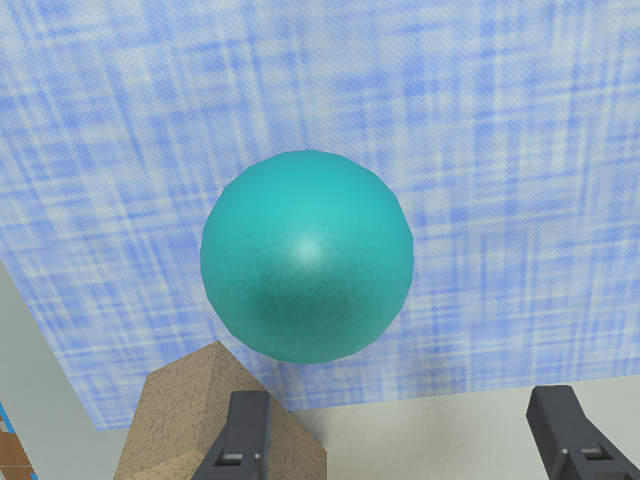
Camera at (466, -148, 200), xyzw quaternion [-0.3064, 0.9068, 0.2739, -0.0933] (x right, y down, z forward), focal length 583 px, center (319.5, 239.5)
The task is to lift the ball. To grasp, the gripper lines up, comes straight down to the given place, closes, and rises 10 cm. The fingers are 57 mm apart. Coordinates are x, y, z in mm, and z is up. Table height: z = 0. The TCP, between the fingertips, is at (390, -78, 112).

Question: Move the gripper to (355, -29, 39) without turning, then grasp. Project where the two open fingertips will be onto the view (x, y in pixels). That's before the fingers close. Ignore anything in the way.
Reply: (287, 360) and (436, 358)

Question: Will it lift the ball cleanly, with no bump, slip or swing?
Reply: No

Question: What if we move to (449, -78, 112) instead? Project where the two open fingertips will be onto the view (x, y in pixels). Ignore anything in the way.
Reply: (17, 279) and (318, 273)
